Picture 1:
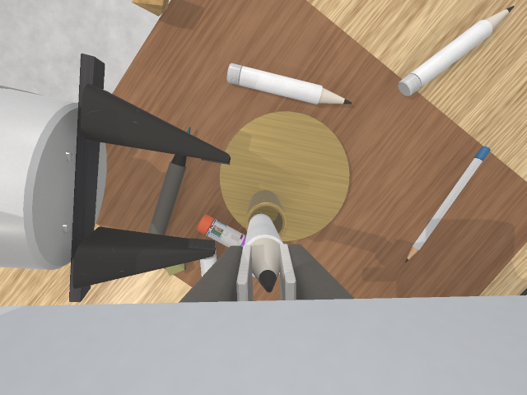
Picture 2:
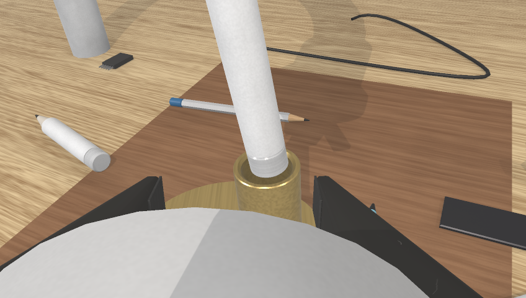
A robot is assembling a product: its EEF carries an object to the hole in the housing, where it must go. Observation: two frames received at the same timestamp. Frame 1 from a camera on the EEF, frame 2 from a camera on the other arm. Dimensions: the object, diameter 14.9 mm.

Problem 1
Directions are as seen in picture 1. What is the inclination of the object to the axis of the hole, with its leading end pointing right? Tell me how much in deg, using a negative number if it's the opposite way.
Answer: -1
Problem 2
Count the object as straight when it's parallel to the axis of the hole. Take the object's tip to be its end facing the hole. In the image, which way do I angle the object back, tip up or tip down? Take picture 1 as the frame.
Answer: Tip up
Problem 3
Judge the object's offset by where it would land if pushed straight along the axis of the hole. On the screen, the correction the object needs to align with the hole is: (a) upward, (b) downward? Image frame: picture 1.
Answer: (a) upward
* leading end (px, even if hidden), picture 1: (260, 225)
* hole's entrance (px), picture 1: (266, 223)
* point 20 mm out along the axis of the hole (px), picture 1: (267, 232)
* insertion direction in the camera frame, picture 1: [-0.01, -0.14, 0.99]
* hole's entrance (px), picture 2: (266, 165)
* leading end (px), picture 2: (269, 166)
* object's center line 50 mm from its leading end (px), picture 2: (242, 46)
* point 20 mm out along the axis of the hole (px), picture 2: (263, 123)
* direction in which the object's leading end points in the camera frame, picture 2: [0.18, 0.78, 0.59]
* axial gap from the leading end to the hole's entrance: 1.9 mm
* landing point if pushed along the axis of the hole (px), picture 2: (270, 170)
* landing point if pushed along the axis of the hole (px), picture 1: (260, 224)
